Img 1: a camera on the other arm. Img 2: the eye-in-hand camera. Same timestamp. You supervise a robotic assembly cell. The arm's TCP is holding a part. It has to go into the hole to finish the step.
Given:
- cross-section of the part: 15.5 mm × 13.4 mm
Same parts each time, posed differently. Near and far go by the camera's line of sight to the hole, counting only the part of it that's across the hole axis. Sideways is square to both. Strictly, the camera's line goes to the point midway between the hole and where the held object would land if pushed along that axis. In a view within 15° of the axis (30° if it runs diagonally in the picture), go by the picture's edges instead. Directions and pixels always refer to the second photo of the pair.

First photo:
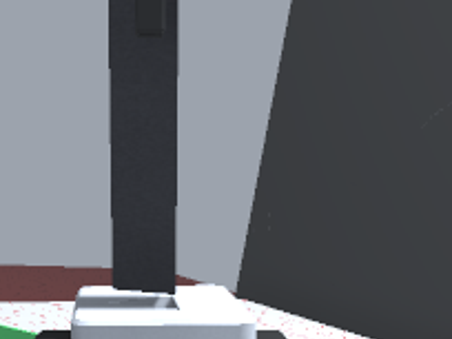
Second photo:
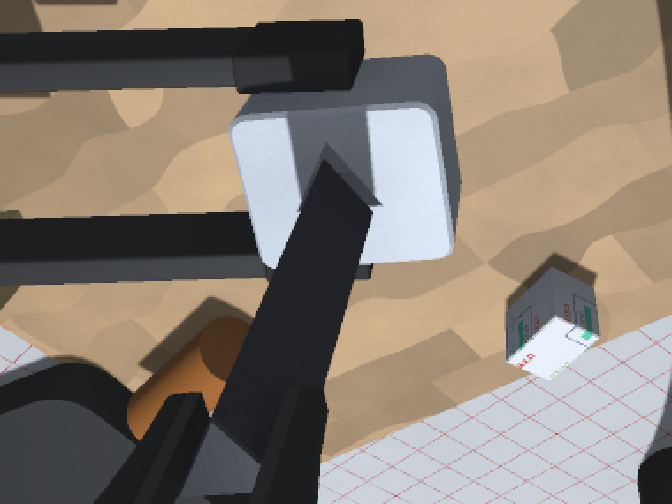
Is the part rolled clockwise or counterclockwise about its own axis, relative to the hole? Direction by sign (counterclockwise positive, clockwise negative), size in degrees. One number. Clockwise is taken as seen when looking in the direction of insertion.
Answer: 0
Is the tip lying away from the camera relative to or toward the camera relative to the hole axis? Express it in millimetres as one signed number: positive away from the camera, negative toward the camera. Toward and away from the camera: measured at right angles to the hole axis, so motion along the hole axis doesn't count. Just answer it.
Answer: 0.0
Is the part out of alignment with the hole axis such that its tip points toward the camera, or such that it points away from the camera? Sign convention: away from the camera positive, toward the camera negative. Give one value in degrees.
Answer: 0
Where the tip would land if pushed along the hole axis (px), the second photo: (335,187)

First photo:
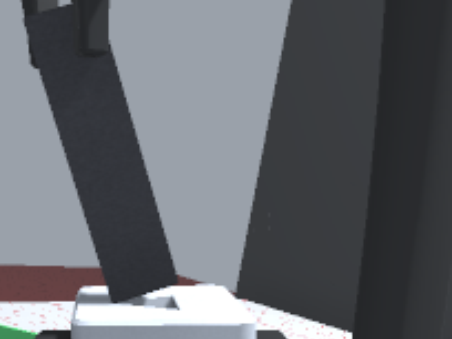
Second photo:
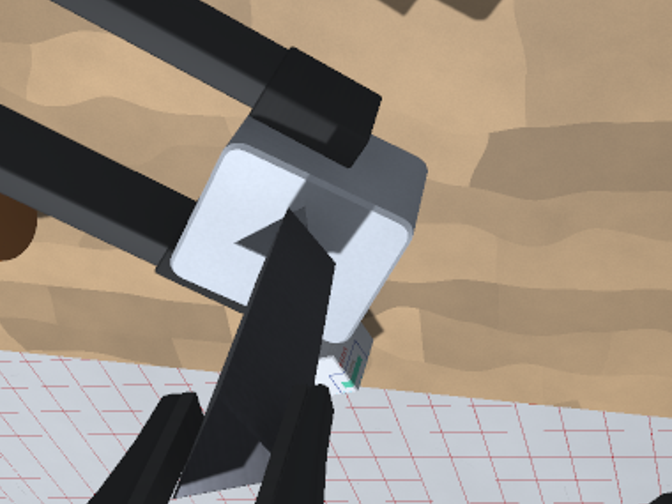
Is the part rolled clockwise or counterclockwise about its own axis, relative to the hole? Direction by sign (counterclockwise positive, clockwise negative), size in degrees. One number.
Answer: +34
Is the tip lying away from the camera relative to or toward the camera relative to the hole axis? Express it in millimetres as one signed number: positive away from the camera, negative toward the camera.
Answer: -1.7
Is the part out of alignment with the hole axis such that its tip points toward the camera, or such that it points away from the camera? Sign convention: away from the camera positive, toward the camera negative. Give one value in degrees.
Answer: +16
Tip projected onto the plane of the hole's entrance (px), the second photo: (297,241)
